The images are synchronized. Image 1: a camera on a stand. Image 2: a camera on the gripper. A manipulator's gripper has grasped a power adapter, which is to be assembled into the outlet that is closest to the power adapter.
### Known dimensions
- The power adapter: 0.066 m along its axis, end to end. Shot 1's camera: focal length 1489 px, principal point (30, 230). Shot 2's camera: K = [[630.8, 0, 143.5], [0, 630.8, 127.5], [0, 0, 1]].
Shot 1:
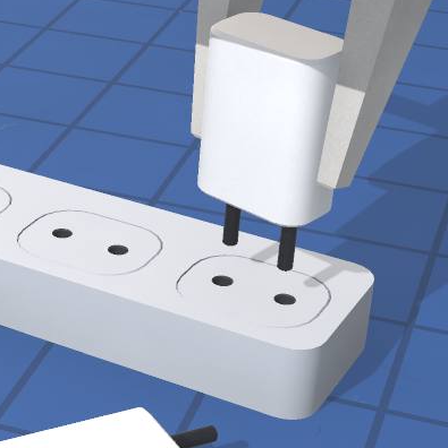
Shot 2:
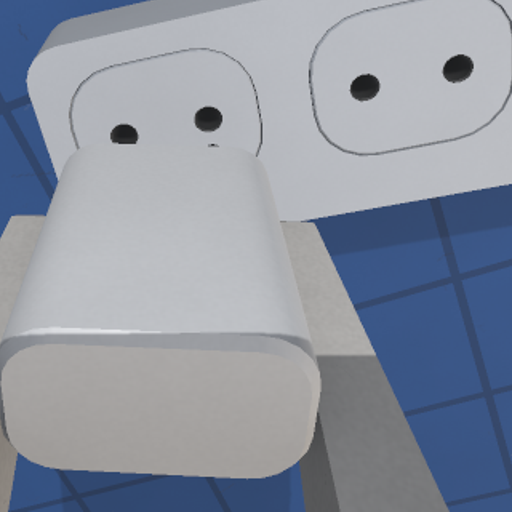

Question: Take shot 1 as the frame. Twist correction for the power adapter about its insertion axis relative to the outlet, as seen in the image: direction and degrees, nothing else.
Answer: counterclockwise 14°

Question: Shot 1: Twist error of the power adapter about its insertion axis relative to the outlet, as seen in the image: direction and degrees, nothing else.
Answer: clockwise 14°
